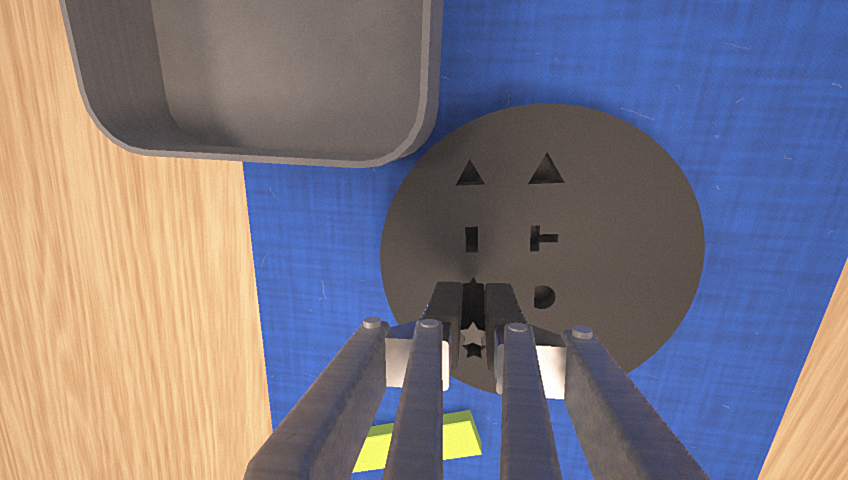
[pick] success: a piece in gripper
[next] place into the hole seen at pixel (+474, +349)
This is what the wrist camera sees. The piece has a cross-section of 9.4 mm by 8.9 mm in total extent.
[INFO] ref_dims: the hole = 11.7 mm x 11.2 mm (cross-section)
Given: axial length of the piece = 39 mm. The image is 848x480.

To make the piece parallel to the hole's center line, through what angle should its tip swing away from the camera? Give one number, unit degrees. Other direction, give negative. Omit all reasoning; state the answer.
0
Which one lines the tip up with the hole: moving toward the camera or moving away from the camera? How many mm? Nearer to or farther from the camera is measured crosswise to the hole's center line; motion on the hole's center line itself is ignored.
36.1 mm away
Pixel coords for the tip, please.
(473, 287)
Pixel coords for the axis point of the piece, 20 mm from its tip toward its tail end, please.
(473, 308)
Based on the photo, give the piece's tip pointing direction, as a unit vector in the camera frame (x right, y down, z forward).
[0.13, -0.29, 0.95]
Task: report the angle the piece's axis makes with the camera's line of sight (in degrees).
24
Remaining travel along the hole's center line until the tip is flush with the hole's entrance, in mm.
7.3 mm
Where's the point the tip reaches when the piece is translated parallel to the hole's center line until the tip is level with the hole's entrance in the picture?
(473, 280)
